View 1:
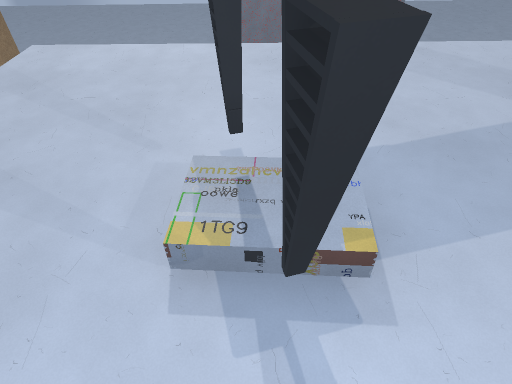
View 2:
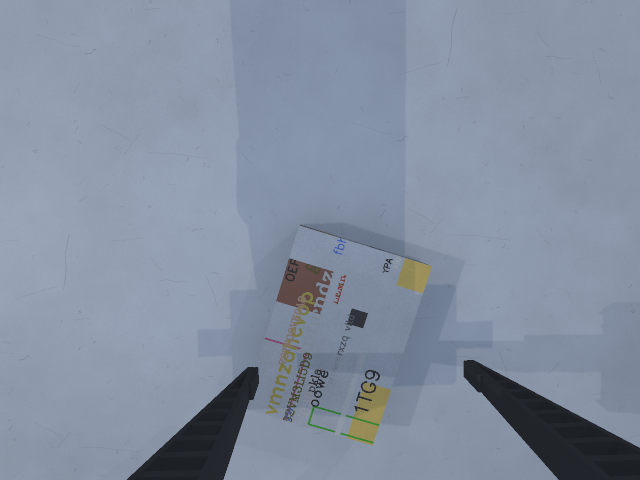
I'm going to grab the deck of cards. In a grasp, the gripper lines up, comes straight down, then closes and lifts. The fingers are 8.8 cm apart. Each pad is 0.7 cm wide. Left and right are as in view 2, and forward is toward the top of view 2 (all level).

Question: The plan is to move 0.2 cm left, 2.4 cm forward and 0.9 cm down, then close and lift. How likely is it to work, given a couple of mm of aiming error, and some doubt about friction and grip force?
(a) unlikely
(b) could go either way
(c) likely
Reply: a
